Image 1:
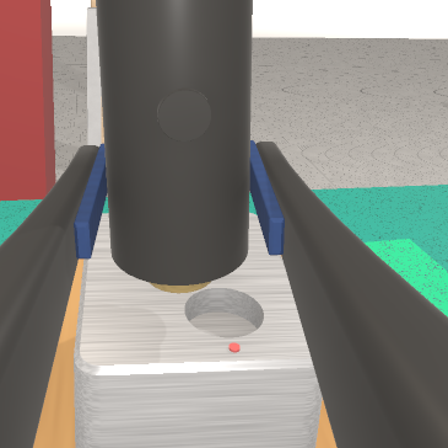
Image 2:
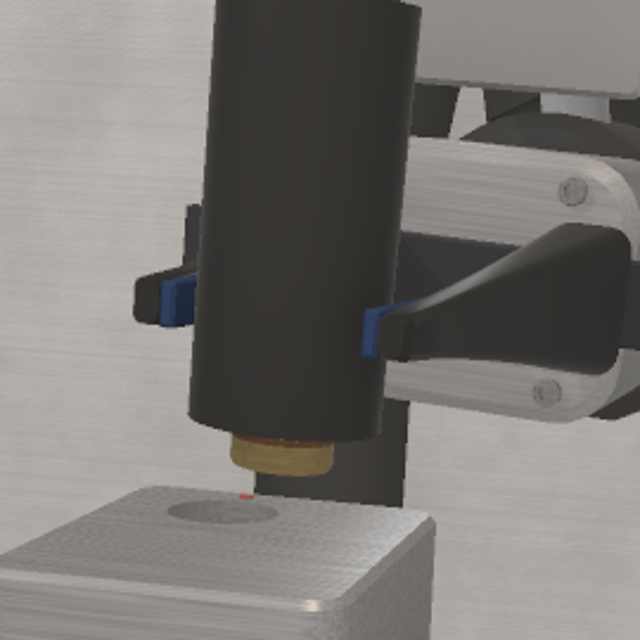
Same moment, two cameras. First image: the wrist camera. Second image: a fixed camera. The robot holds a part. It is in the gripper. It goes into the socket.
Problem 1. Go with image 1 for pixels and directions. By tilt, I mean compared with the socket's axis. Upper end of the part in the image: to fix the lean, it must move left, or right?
right
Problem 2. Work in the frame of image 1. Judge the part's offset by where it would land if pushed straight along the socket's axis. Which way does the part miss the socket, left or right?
left
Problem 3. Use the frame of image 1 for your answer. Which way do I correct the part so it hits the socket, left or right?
right
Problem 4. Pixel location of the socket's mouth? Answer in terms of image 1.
(224, 311)
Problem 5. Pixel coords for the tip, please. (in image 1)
(180, 272)
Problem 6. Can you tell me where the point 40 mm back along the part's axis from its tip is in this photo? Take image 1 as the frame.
(175, 66)
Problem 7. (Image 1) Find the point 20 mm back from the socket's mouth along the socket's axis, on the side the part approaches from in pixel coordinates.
(230, 216)
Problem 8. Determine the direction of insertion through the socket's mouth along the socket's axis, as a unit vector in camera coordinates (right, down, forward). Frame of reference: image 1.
[-0.03, 0.96, 0.29]
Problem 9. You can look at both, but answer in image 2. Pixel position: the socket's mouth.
(222, 511)
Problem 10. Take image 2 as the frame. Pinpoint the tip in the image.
(280, 465)
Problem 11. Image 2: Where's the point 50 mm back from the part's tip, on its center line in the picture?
(313, 74)
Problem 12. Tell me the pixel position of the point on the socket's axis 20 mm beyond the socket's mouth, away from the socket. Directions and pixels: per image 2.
(225, 365)
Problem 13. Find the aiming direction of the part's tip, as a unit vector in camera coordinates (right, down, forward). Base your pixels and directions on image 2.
[-0.10, 0.95, 0.29]
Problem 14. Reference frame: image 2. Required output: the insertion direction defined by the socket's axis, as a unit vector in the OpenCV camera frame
[-0.05, 0.96, 0.28]
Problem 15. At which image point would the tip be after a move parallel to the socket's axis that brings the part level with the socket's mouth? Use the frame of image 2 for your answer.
(279, 520)
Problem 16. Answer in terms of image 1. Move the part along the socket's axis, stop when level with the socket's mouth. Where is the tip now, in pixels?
(178, 306)
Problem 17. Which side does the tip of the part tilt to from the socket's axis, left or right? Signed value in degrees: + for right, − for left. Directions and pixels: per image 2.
-3.1
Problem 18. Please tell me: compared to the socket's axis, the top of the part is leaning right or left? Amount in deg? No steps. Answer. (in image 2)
Right, 3.1 degrees
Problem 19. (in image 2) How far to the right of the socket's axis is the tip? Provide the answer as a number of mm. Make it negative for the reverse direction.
7.7
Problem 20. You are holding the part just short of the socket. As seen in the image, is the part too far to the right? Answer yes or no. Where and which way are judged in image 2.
Yes
